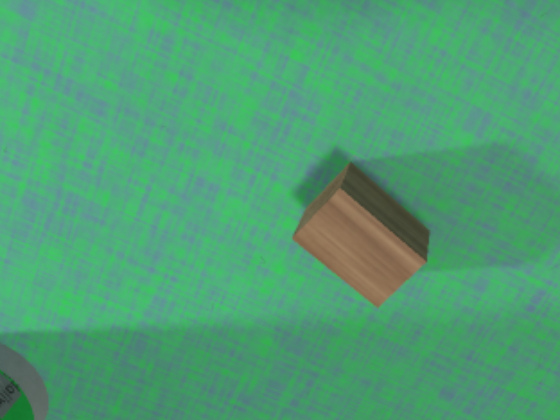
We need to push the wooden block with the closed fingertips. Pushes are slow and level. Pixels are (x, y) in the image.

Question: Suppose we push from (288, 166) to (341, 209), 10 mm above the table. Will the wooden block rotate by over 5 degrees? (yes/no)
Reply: no

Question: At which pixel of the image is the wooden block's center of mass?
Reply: (364, 234)

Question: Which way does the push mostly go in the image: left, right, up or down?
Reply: right
